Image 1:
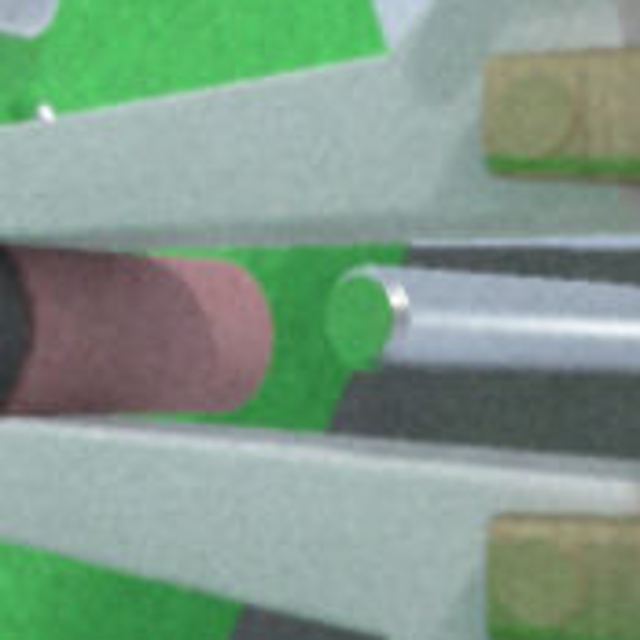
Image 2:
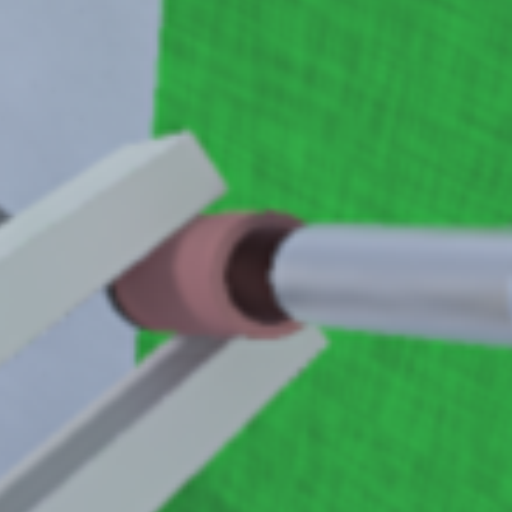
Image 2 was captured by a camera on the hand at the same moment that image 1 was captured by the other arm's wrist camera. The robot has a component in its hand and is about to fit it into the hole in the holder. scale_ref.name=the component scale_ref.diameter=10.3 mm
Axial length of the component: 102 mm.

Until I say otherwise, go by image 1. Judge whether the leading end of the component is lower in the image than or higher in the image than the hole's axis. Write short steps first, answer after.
Leading end at [359, 317], hole at [213, 335]
Gap along the axis ≈ 17.1 mm
Pushed straight in, it lands at [236, 312]
Its miss has a component of 24.2 px toward the top of the picture
Scale that way ≈ 10.96 px/mm
Offset = 24.2 / 10.96 = 2.2 mm
So: higher

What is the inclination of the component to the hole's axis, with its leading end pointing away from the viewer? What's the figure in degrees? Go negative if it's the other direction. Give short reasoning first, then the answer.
Leading end at [359, 317]
30 mm back along its center line: [547, 326]
If it were straight, that would be at [537, 325]
The difference has a component of 9.5 px toward the viewer
At about 8.34 px/mm, that's 9.5 / 8.34 = 1.1 mm
Its rear end leans asin(1.1 / 30) = 2° that way, so its leading end points away from the viewer
So: 2

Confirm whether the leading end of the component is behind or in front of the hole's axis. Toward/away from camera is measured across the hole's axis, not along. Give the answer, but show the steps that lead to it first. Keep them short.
Image 1: leading end at [359, 317], hole at [213, 335]
Image 2: leading end at [316, 274], hole at [271, 274]
Let g be the gap along the axis, d the offset away from image 1's camera, and s the offset downward in image 1
s ≈ -2.2 mm
In image 1 it looks 14.0 mm out along the axis: 0.7 g - 0.71 d - 0.01 s = 14.0
In image 2 it looks 4.4 mm out along the axis: 0.44 g + 0.71 d + 0.54 s = 4.4
Solving: g = 17.2 mm, d = -2.8 mm
So: in front
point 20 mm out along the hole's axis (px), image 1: [355, 339]
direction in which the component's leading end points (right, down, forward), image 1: [-0.83, -0.08, -0.55]
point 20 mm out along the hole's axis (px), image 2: [361, 275]
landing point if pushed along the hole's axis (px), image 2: [241, 273]
